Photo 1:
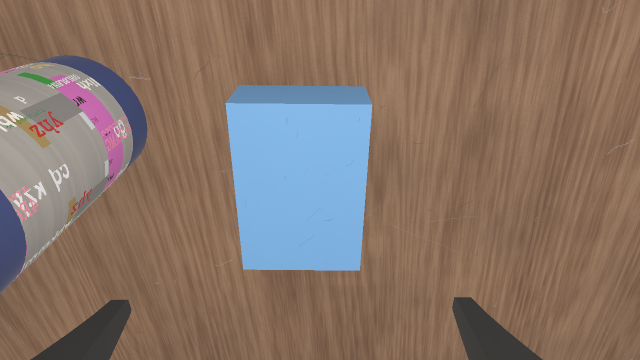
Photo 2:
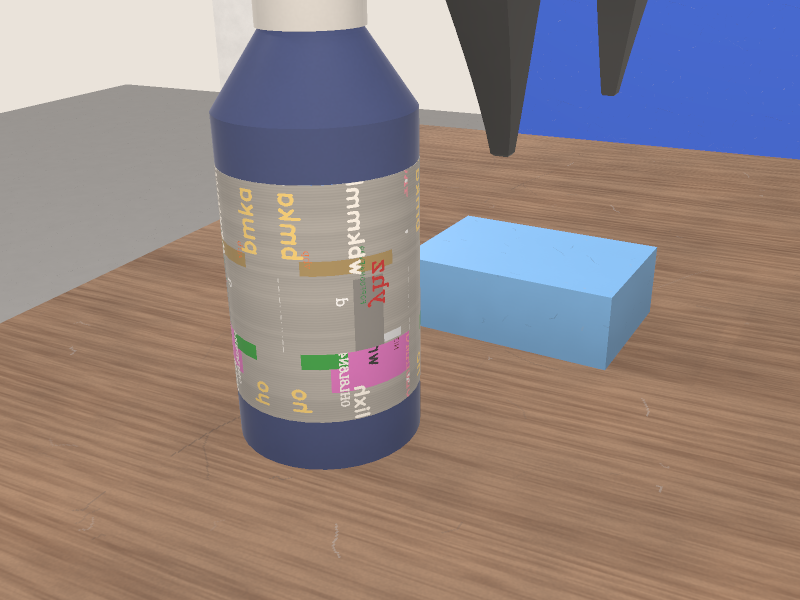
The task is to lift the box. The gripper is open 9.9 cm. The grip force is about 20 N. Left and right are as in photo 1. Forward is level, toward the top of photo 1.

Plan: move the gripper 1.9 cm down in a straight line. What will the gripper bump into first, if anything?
Nothing
